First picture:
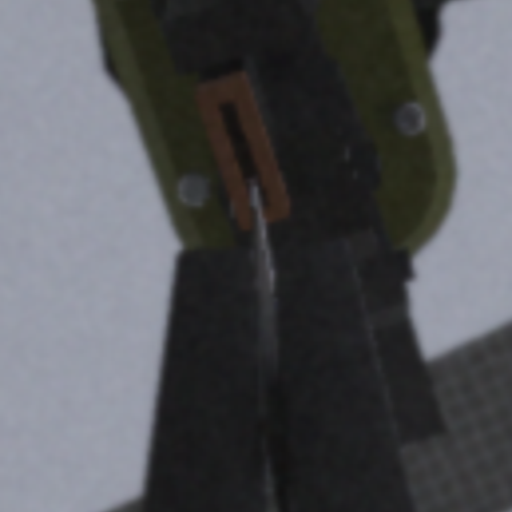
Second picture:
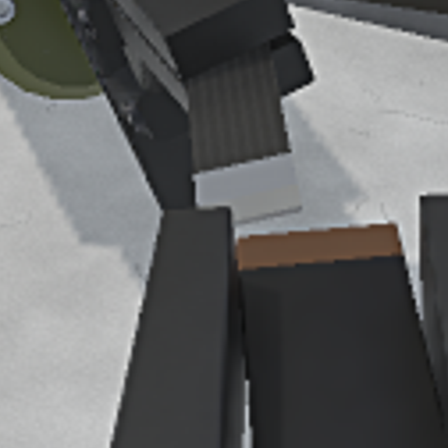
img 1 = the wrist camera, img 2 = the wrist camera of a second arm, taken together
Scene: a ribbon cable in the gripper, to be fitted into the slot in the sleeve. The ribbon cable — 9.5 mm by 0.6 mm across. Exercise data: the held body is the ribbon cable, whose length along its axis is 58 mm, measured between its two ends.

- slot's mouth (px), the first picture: (243,155)
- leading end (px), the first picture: (261,227)
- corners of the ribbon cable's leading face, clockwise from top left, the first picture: (248,178), (255,177), (273,274), (267,276)
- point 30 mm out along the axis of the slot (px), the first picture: (245,232)
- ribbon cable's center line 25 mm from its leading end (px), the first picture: (266,312)
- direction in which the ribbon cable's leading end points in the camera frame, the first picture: [-0.08, -0.34, 0.94]
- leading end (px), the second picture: (251,220)
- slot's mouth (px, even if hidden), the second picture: (318,253)
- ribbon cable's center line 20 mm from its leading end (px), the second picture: (236,117)
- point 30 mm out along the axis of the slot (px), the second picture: (293,94)
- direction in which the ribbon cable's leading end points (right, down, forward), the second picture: [0.18, 0.57, -0.80]
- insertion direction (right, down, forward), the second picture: [0.15, 0.58, -0.80]
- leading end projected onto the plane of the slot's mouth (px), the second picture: (254,261)
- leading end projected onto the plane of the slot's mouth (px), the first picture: (260,210)

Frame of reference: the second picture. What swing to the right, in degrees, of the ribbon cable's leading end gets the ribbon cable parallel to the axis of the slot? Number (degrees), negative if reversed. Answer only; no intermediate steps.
-2

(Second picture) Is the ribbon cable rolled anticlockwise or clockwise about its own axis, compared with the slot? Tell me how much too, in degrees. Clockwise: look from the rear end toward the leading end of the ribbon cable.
clockwise, 8°

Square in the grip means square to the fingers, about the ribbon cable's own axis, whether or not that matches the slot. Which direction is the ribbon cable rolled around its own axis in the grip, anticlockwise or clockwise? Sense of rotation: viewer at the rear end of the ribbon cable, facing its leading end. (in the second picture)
anticlockwise

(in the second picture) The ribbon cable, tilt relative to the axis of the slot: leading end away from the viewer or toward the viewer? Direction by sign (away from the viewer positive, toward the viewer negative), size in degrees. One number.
-1

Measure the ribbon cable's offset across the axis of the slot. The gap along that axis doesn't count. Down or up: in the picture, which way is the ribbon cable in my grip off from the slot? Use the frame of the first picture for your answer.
down

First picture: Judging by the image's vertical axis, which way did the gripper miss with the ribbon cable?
Down
